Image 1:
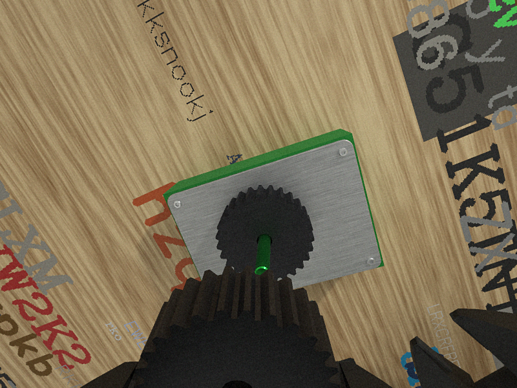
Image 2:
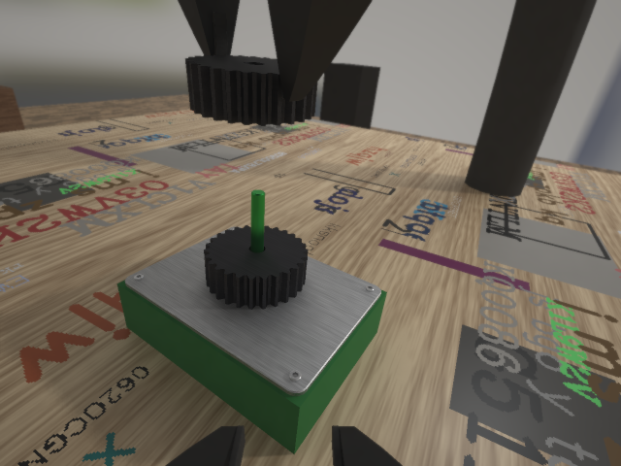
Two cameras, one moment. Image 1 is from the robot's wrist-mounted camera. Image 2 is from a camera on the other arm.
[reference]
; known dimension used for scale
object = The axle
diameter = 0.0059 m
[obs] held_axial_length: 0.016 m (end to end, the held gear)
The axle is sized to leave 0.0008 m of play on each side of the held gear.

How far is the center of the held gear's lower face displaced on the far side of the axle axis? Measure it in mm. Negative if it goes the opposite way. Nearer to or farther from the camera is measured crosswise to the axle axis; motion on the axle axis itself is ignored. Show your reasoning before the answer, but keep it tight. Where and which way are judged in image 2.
Image 2: leading end at (254, 108), axle at (258, 191)
Image 1: leading end at (241, 337), axle at (262, 273)
Let g be the gap along the axis, d the offset away from image 2's camera, and s the offset to the right in image 2
s ≈ -2.0 mm
In image 2 it looks 31.7 mm out along the axis: 0.93 g + 0.37 d = 31.7
In image 1 it looks -4.5 mm across the axis (right is positive): -0.89 d + 0.45 s = -4.5
Solving: g = 32.5 mm, d = 4.0 mm
Final answer: 4.0

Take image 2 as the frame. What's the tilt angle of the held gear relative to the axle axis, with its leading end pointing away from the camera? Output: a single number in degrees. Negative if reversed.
4

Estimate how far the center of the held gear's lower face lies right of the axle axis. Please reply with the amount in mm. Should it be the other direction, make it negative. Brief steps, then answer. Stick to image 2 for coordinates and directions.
Leading end at (254, 108), axle at (258, 191)
Gap along the axis ≈ 32.6 mm
Pushed straight on, it lands at (253, 188)
Its miss has a component of 4.7 px left
Scale that way ≈ 2.37 px/mm
Offset = 4.7 / 2.37 = 2.0 mm
Final answer: -2.0
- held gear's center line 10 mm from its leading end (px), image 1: (238, 369)
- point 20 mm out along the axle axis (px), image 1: (259, 308)
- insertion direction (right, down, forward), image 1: [0.05, -0.30, 0.95]
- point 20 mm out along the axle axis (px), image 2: (258, 144)
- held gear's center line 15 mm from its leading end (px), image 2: (254, 65)
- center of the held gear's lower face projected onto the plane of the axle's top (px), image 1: (250, 272)

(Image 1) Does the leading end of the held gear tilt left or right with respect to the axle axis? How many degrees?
left, 3°
